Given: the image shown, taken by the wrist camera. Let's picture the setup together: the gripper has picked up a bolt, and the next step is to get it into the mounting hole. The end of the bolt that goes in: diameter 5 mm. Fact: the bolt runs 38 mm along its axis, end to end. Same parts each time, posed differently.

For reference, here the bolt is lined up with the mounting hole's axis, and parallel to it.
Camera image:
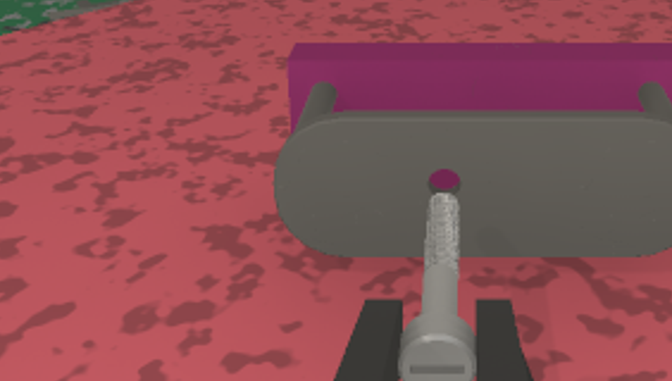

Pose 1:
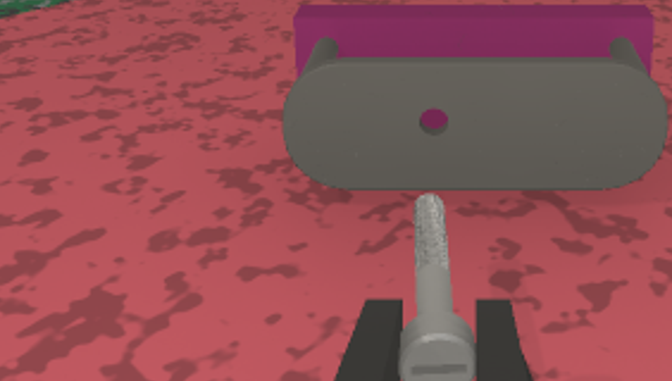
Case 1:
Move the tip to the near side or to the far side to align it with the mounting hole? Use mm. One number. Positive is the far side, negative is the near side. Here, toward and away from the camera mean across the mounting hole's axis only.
-2.4
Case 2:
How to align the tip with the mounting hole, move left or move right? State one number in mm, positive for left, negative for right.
0.2
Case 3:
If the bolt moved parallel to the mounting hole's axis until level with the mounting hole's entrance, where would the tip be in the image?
[434, 133]
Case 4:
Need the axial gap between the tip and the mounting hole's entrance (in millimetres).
27.4 mm

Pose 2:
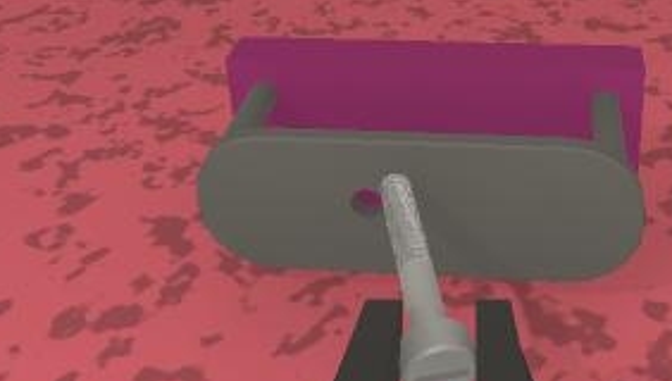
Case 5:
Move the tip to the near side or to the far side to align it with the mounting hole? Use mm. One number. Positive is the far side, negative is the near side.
5.9
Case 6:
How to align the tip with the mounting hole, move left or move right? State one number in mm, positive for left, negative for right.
3.5
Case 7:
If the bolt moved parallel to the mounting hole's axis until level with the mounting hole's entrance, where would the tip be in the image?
[396, 181]
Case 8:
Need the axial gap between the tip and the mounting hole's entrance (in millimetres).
1.3 mm

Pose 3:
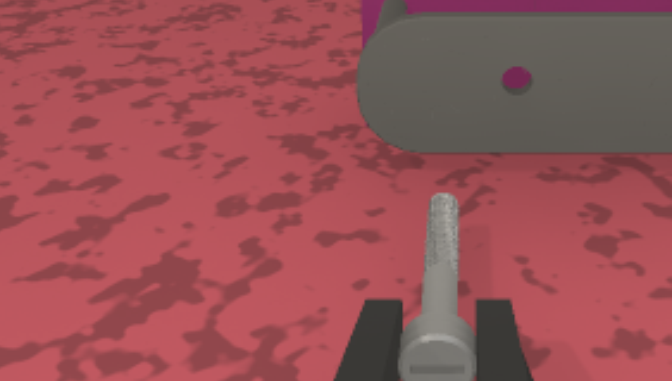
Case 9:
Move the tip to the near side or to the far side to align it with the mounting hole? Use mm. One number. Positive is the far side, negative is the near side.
-12.4
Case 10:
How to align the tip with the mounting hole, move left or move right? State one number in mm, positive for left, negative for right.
-13.5
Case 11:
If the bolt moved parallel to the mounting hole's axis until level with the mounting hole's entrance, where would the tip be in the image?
[445, 146]
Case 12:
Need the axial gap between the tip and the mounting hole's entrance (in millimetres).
21.0 mm
